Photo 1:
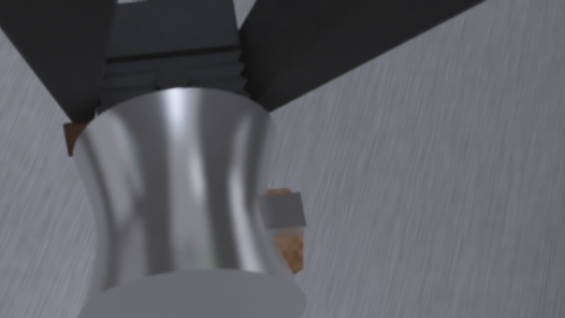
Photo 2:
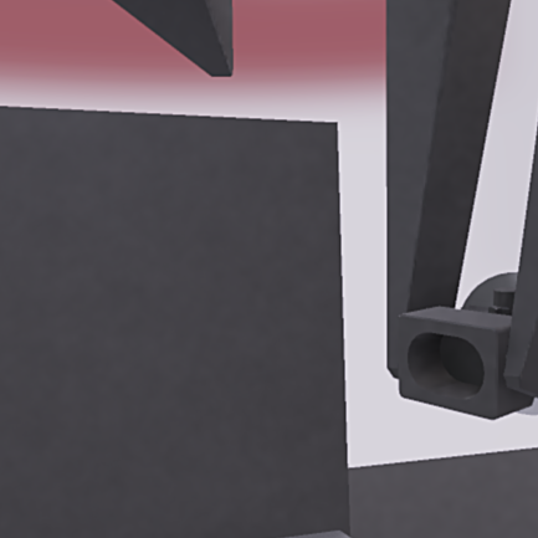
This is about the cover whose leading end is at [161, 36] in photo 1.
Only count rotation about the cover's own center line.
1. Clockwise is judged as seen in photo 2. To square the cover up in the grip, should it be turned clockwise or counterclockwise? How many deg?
6.7° counterclockwise

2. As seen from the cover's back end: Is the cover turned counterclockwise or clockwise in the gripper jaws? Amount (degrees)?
6.7° counterclockwise

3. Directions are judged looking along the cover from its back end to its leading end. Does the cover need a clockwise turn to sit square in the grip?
Yes

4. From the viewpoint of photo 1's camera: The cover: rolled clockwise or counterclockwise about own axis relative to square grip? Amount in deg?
6.7° counterclockwise
